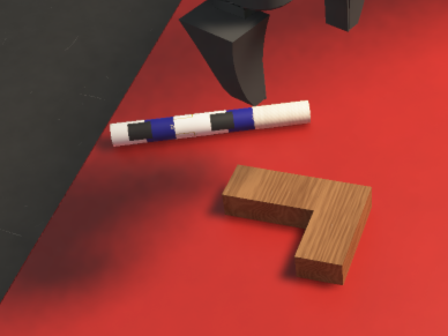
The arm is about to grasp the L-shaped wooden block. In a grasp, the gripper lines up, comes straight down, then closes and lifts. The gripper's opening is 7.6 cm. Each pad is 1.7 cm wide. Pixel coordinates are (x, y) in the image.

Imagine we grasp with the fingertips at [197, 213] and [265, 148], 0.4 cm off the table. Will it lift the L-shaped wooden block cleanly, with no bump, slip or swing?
No.
